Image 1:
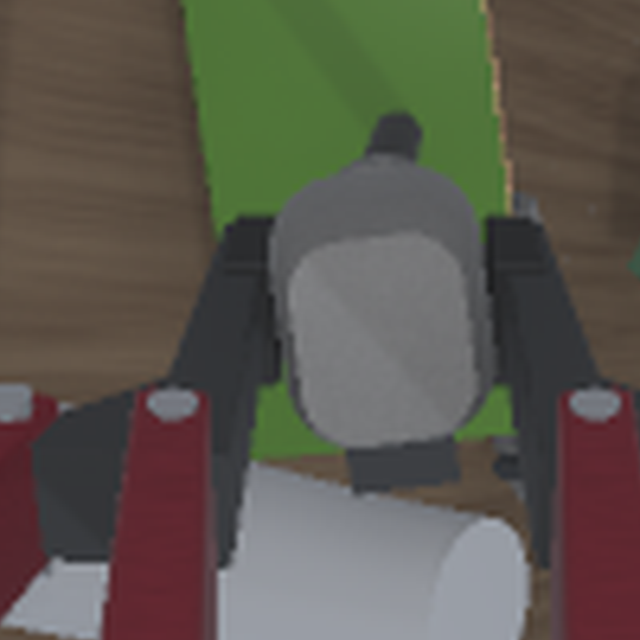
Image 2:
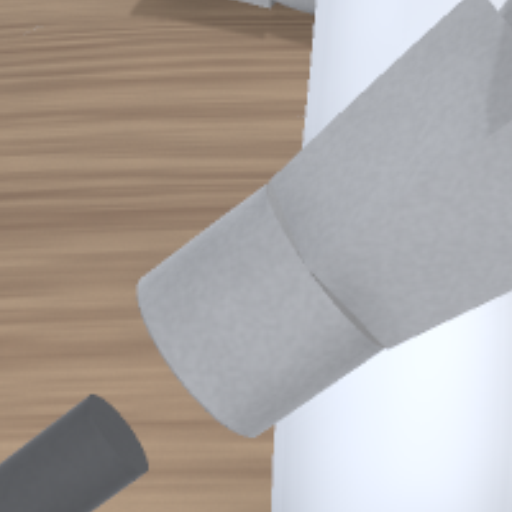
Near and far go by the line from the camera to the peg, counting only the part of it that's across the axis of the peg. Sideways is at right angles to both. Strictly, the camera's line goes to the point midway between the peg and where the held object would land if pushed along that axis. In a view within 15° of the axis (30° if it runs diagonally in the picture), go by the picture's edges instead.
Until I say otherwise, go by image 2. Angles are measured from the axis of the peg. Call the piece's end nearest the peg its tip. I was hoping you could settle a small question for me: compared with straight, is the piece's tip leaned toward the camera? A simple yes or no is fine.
No

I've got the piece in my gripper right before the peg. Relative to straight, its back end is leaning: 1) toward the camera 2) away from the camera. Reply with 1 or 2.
1

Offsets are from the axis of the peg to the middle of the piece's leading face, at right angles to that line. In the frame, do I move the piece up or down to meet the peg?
down
